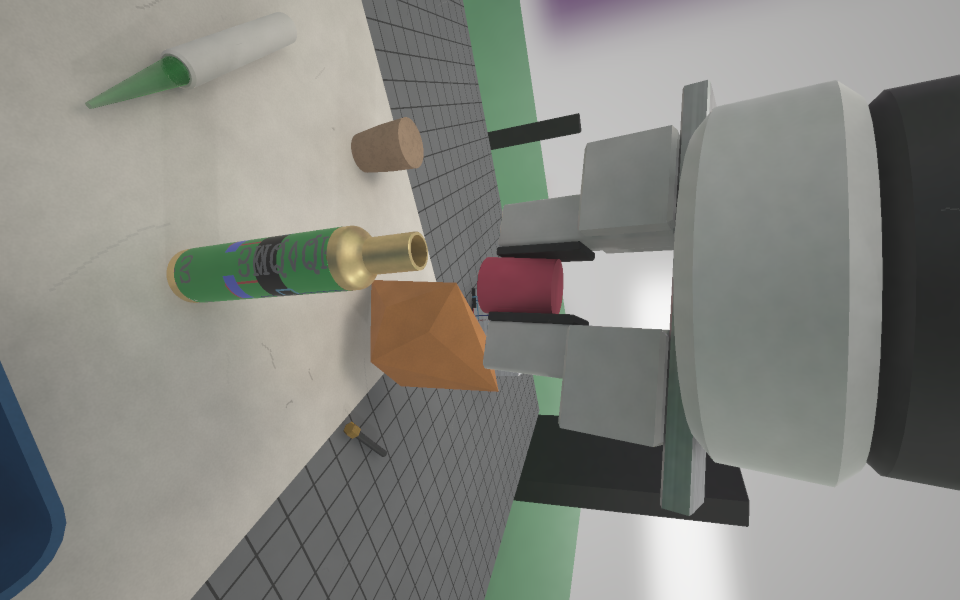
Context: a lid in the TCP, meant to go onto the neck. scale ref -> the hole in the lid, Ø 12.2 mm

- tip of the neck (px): (419, 250)
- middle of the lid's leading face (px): (487, 285)
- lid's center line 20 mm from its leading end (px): (553, 288)
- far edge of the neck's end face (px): (428, 250)
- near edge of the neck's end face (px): (409, 250)
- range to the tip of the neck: 13.0 cm
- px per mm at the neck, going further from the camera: 1.6
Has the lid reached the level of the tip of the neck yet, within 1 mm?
no
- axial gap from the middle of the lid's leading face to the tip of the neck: 18.3 mm
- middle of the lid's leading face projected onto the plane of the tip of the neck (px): (432, 289)
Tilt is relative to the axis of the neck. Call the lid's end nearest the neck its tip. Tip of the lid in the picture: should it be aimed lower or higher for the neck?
lower
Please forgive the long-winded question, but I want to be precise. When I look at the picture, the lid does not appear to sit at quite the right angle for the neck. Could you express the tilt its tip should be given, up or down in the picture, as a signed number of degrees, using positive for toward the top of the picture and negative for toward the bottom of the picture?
-7°
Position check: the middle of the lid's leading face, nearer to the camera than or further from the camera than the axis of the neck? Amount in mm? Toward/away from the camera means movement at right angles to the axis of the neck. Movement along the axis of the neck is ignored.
further, 6.0 mm
